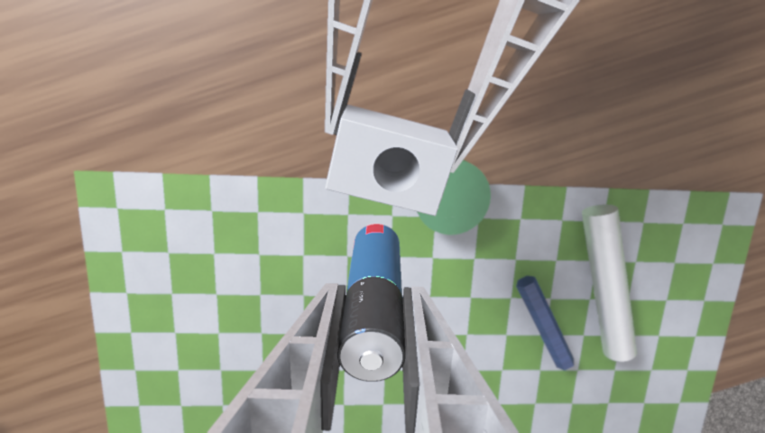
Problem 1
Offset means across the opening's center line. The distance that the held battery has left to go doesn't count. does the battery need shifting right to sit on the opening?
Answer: yes
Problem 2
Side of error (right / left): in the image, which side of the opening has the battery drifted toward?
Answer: Left
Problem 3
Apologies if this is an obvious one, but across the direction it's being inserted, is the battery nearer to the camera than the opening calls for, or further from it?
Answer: further
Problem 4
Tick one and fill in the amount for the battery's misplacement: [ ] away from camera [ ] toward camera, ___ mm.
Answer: Away from camera, 14.7 mm
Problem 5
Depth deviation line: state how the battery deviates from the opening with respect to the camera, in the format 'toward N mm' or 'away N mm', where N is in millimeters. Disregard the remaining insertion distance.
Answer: away 14.7 mm
